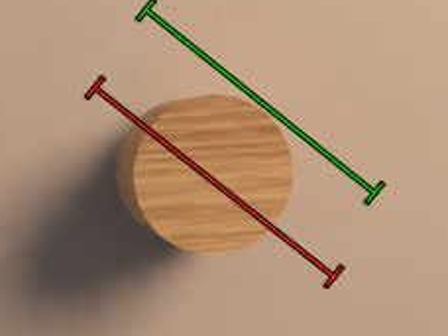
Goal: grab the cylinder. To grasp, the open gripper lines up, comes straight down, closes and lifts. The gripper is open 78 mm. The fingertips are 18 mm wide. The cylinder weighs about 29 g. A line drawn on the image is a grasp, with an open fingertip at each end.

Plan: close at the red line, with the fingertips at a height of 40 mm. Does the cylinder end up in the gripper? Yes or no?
No
